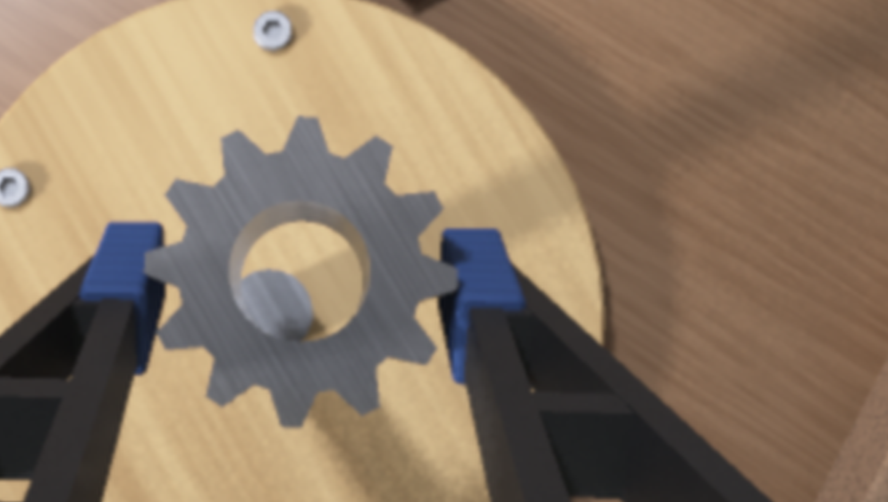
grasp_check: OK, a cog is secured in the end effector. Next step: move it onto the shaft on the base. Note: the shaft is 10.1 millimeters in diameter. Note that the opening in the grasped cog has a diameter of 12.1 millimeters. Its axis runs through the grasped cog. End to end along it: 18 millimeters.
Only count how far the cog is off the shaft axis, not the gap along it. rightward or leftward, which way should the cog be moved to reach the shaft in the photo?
leftward
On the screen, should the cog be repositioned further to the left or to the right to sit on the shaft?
It should be repositioned further to the left.
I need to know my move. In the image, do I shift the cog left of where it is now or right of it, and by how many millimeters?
Left of it, 3.7 mm
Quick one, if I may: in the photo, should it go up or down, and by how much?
Down, 2.6 mm
